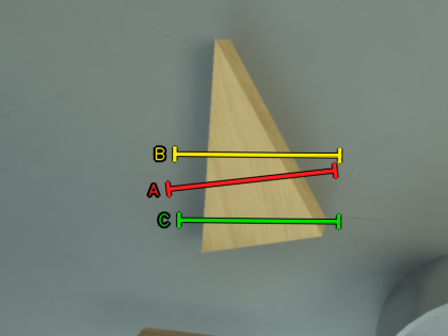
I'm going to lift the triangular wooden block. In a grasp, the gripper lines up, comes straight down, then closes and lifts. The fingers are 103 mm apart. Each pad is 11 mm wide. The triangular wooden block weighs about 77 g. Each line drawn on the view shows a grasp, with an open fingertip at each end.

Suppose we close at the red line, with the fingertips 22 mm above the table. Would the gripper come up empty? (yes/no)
no
